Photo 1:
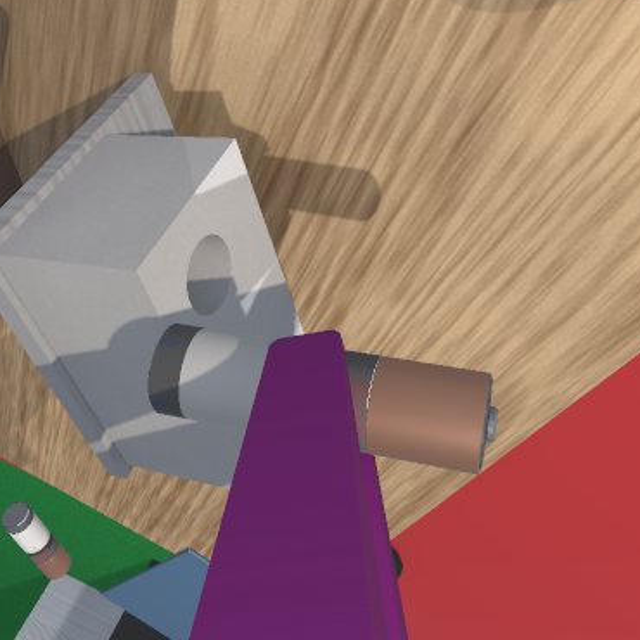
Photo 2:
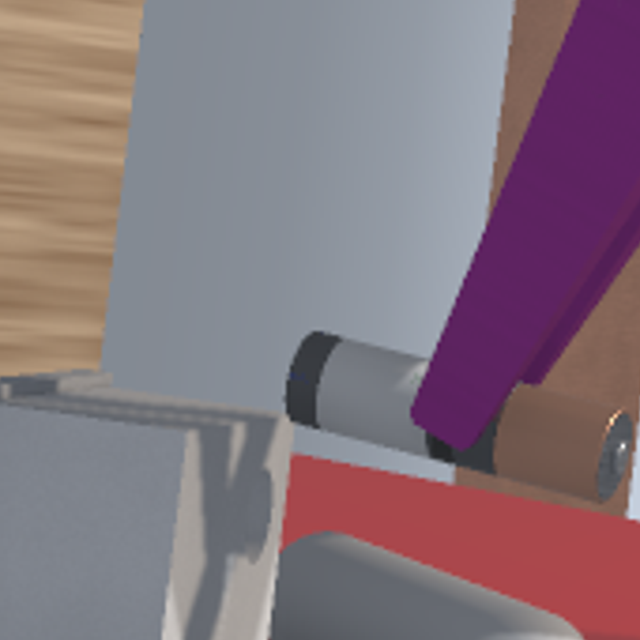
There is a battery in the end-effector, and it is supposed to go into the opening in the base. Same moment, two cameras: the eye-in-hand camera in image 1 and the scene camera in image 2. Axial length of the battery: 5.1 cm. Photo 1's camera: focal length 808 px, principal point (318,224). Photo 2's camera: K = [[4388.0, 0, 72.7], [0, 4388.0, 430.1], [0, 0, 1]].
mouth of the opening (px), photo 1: (210,275)
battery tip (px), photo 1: (167,367)
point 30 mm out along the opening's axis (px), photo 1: (365,292)
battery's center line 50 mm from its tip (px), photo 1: (486,423)
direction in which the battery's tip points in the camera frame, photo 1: [-0.96, -0.11, 0.26]
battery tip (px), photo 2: (304,376)
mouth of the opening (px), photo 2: (259,516)
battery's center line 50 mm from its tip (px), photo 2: (615,457)
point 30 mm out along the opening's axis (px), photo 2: (453,545)
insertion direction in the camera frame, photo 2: [-0.95, -0.14, 0.28]
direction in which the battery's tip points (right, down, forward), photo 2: [-0.88, -0.24, 0.41]
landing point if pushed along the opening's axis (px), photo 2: (278,373)
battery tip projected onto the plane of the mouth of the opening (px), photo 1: (147,364)

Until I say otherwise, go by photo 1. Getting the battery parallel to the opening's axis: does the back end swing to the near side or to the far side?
near side

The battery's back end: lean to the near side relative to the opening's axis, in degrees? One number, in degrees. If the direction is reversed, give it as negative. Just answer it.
-10

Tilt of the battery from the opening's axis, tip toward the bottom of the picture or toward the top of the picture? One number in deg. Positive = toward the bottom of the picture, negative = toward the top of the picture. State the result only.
-1

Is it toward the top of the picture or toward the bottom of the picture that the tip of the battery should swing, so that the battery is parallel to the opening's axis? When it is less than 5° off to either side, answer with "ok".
ok

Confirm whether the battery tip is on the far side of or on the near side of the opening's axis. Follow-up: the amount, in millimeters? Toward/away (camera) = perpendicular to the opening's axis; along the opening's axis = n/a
near side, 14.4 mm
